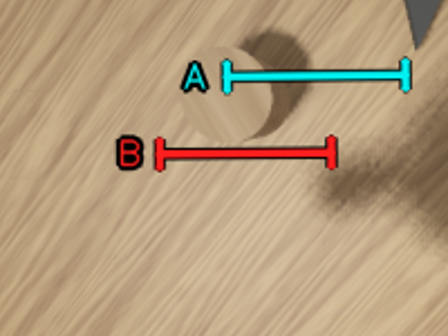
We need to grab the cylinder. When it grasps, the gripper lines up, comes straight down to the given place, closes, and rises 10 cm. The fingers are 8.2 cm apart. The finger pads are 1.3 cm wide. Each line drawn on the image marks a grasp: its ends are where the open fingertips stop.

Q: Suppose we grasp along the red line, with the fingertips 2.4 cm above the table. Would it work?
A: No
